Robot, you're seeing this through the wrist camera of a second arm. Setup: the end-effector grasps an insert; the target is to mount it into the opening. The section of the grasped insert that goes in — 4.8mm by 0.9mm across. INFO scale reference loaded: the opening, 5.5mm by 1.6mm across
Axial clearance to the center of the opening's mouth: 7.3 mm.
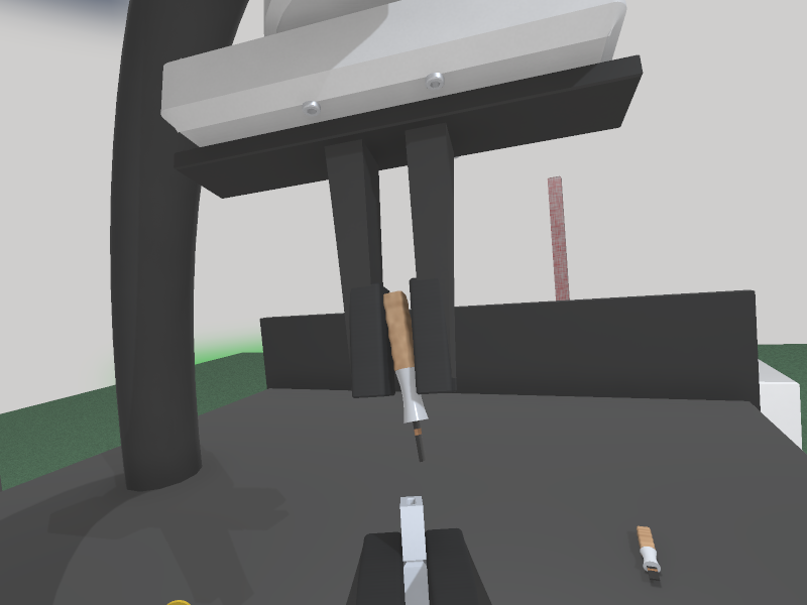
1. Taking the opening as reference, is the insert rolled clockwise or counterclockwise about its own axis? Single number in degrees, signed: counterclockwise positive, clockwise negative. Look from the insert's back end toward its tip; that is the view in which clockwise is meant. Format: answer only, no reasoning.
-14
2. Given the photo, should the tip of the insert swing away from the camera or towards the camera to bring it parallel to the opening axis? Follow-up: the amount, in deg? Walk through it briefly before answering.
If it were straight, the insert would be seen about 81° from end-on
It's seen about 86° from end-on
Its back end leans 86 - 81 = 5° away from the camera, so its tip points towards the camera
=> Away, 5 degrees
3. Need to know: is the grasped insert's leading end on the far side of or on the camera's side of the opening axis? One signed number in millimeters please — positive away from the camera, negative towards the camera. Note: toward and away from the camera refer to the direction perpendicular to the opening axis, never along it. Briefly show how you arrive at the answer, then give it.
Tip at (422, 460), opening at (411, 501)
Gap along the axis ≈ 7.3 mm
Pushed straight in, it lands at (424, 490)
Its miss has a component of 9.4 px away from the camera
Scale that way ≈ 0.98 px/mm
Offset = 9.4 / 0.98 = 9.6 mm
=> 9.6
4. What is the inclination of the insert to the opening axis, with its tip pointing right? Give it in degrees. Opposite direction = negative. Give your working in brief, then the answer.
Tip at (422, 460)
30 mm back along its center line: (403, 346)
If it were straight, that would be at (415, 344)
The difference has a component of 12.0 px left
At about 3.68 px/mm, that's 12.0 / 3.68 = 3.3 mm
Its back end leans asin(3.3 / 30) = 6° that way, so its tip points right
=> 6
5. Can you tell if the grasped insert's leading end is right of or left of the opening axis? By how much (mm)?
Right, 3.5 mm
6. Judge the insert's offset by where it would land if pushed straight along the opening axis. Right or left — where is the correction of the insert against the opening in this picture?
Left
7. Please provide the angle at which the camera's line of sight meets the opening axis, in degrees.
77 degrees
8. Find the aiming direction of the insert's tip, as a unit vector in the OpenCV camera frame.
[0.17, 0.95, -0.27]
